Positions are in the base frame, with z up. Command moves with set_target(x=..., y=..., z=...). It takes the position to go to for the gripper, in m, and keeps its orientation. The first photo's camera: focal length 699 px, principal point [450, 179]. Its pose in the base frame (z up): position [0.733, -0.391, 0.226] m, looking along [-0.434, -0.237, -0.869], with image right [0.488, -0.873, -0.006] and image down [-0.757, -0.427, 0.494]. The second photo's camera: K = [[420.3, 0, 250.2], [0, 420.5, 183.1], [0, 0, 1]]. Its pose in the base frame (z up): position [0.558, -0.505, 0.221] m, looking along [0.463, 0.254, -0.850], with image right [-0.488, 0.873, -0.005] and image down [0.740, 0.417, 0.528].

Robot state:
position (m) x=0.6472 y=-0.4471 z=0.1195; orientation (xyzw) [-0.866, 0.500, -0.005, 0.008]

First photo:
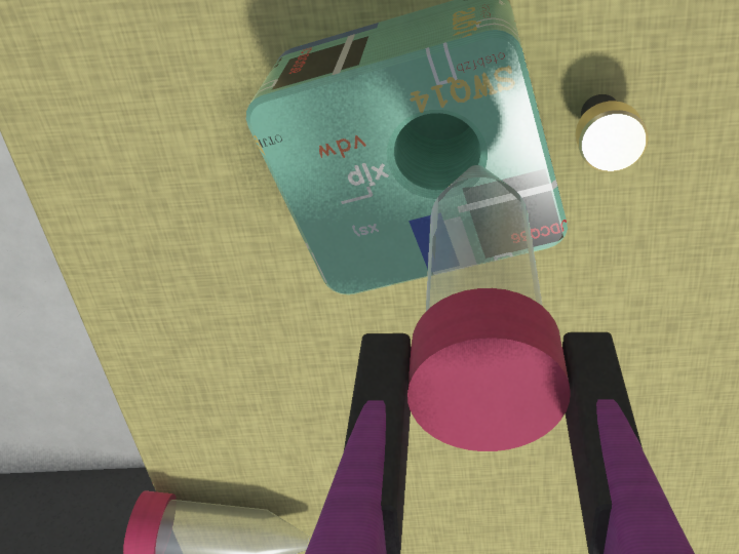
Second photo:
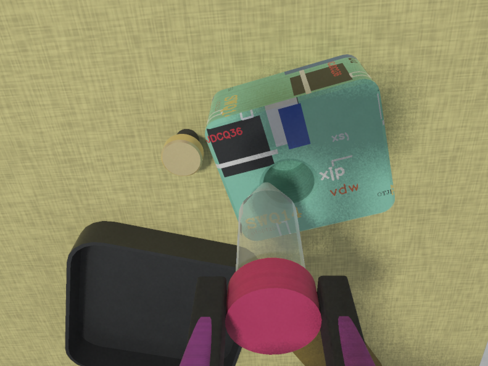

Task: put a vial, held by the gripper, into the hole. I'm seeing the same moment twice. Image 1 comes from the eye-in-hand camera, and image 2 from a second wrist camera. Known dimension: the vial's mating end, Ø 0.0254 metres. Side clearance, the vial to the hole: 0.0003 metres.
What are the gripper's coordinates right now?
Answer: x=0.6472 y=-0.4471 z=0.1195
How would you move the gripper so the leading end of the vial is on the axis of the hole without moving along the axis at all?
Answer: set_target(x=0.6437, y=-0.4357, z=0.1195)
